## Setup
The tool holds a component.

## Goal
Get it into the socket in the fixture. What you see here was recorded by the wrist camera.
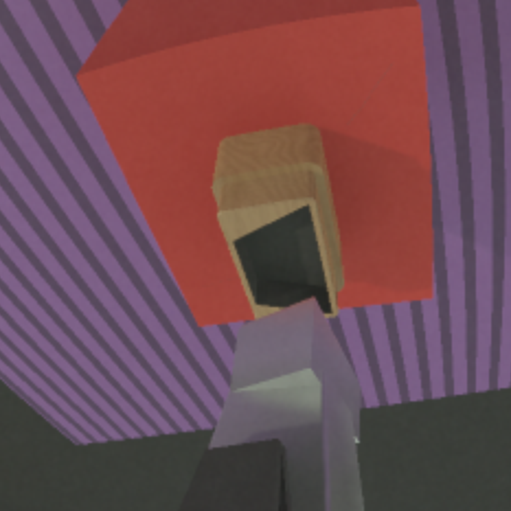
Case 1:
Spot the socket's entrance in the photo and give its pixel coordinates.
(283, 269)
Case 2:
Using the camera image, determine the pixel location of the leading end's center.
(299, 347)
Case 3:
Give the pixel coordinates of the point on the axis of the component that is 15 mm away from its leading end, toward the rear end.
(293, 429)
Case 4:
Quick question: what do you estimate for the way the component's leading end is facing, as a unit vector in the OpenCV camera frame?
[0.09, -0.91, 0.41]
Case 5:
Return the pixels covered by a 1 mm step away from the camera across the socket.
3.0
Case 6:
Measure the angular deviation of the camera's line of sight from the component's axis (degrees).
61
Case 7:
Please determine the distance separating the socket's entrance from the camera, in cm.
13.2 cm
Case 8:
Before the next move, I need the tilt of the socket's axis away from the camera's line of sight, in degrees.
45
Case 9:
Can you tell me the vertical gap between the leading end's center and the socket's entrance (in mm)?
34
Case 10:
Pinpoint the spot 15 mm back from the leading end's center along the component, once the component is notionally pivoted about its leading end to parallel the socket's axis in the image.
(300, 423)
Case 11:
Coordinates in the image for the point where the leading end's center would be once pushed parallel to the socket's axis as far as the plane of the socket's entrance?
(298, 220)
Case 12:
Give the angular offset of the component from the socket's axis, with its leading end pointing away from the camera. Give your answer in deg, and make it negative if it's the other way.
-8
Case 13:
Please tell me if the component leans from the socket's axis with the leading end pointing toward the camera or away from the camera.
toward
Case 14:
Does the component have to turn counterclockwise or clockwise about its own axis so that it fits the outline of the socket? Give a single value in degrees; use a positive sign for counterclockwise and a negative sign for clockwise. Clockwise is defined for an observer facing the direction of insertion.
-8
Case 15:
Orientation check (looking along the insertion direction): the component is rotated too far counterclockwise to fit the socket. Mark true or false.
True
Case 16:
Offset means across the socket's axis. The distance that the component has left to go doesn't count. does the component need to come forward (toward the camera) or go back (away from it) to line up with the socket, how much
back, 15 mm
